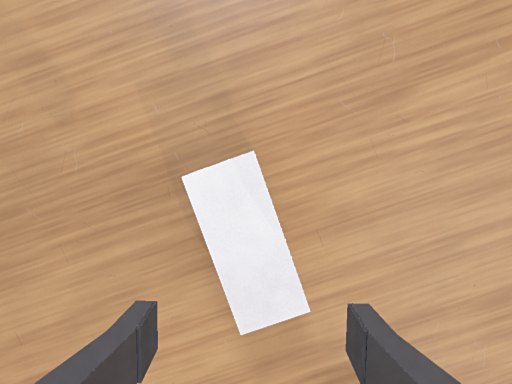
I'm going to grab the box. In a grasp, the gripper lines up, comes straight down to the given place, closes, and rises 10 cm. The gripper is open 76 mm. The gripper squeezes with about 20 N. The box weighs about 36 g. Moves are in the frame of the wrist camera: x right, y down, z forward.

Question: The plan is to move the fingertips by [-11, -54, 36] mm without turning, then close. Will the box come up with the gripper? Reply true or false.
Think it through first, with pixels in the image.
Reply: Open fingertips: [153, 190] and [306, 192]
Their height above the table: 42 mm
Way in: clear.
The fingers overlap it by 4 mm from their tips.
Width at the pads: 45 mm
Once gripped, the pads press on it about 5° from head-on.
Weight: about 36 g
Center of mass: [247, 235], 28 mm horizontally from the middle of where it's gripped
The pads can hold that.
Answer: true

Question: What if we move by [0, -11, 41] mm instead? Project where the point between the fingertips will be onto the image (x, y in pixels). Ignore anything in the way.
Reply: [252, 277]

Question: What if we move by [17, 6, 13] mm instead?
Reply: [291, 330]
